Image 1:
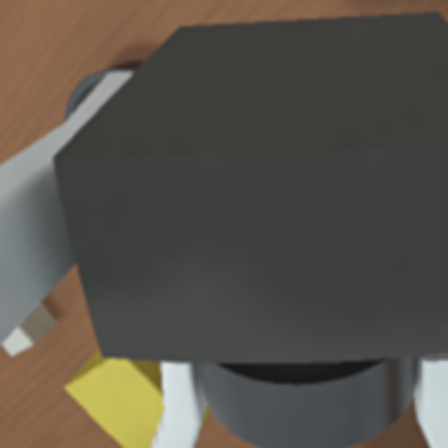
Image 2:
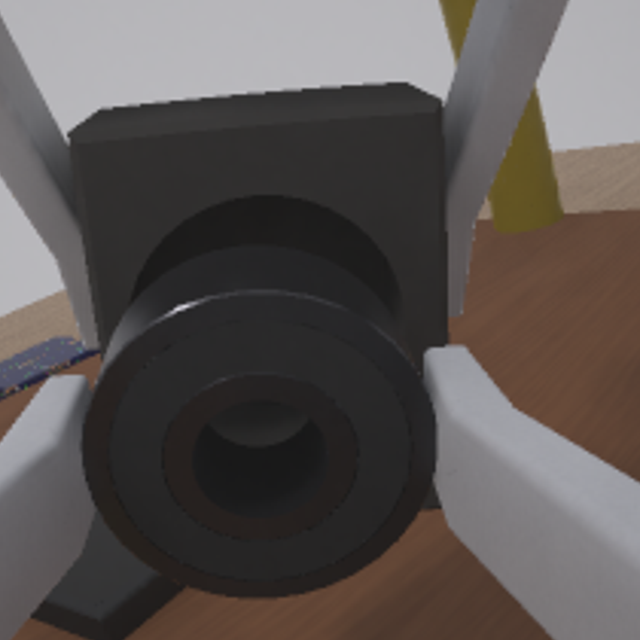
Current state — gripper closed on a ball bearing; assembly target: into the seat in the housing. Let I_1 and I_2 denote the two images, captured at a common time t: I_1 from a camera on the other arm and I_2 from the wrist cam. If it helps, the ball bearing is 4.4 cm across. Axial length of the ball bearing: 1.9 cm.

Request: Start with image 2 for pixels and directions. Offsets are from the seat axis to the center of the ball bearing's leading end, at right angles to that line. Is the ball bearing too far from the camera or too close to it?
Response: Too far from the camera, by 2.7 mm.
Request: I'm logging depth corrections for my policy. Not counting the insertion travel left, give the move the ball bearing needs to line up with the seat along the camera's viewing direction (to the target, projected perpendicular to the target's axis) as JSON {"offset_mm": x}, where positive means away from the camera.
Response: {"offset_mm": -2.7}
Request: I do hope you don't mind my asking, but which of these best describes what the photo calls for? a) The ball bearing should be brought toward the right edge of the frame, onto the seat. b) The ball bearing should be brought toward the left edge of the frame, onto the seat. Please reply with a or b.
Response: a
